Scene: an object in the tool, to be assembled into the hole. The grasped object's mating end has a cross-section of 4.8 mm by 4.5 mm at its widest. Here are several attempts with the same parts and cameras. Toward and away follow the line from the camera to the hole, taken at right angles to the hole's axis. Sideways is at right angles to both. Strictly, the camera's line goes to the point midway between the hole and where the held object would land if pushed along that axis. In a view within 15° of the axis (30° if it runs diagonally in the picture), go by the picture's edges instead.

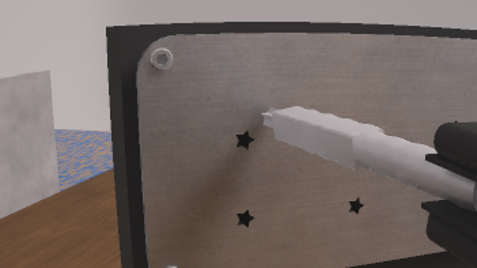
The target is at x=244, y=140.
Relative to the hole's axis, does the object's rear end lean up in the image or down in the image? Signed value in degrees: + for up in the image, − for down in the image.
2.6

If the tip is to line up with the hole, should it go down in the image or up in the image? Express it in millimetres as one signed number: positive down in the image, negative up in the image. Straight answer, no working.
7.9
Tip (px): x=269, y=117
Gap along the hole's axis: 2.8 mm

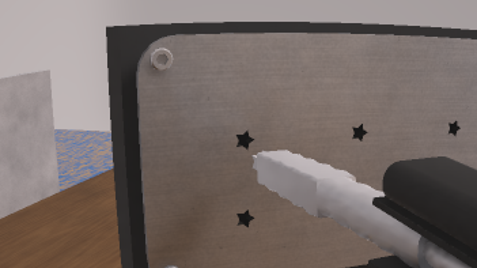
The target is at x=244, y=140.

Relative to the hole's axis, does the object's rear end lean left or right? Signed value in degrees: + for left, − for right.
4.1

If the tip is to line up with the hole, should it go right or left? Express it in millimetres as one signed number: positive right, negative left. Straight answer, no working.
0.3
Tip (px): x=260, y=160
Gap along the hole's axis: 12.5 mm

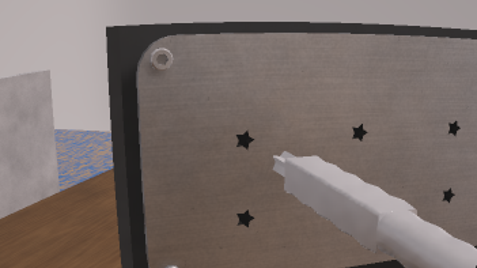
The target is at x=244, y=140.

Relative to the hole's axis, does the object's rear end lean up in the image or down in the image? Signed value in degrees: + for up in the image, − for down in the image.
0.1

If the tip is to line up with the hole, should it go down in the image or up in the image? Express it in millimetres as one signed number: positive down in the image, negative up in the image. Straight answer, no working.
0.1
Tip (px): x=281, y=161
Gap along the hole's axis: 24.6 mm

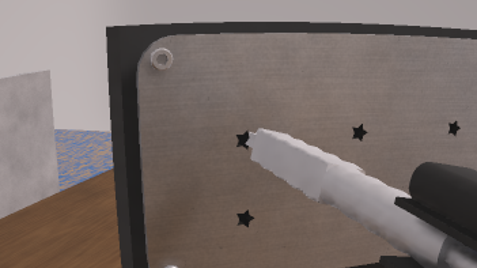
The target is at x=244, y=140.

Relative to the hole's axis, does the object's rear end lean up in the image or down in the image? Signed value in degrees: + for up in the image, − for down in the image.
0.3

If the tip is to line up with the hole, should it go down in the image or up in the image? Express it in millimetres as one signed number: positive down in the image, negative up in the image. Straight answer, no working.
1.4
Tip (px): x=254, y=139
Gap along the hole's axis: 15.6 mm

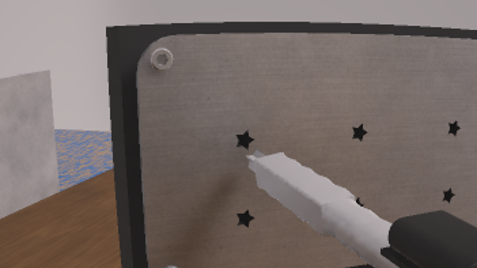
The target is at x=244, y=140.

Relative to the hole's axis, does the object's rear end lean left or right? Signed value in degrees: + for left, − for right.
0.0

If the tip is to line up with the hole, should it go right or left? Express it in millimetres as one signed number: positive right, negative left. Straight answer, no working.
-0.9
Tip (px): x=254, y=159
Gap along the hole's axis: 5.3 mm
